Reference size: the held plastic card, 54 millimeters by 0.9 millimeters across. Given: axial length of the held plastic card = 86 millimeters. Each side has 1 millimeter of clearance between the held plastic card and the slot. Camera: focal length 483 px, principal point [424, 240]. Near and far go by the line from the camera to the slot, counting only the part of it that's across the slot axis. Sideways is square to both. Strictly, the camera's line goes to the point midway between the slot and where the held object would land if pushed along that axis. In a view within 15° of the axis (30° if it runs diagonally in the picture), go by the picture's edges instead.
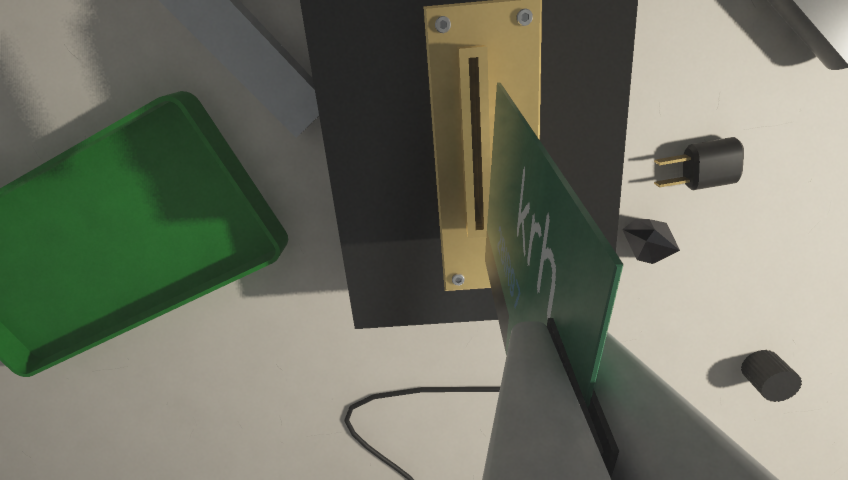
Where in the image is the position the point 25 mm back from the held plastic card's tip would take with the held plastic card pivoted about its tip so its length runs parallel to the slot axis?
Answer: [504, 210]
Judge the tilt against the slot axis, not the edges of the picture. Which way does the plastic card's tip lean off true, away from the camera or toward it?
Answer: Toward
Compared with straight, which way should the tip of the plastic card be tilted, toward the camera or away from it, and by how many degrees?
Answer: Away from the camera, 6°
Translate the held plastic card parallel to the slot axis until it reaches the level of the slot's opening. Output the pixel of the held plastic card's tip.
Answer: [483, 160]
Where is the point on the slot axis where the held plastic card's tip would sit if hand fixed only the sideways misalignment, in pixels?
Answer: [484, 167]
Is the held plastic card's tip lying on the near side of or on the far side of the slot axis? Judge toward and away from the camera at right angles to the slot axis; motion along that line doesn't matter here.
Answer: far side
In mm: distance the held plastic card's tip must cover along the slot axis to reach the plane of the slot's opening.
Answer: Hard to tell from nearly end-on: about 14 to 30 mm. A look from the side would help.
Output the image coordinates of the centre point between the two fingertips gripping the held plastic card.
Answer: [549, 358]
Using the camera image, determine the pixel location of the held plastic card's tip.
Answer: [491, 179]
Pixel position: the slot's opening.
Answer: [476, 150]
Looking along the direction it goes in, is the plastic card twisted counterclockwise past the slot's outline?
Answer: No.
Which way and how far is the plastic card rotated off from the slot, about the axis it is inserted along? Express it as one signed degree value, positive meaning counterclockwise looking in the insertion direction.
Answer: -4°
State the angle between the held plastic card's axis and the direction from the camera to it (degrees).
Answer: 25
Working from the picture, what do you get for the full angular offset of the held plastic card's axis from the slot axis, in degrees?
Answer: 6
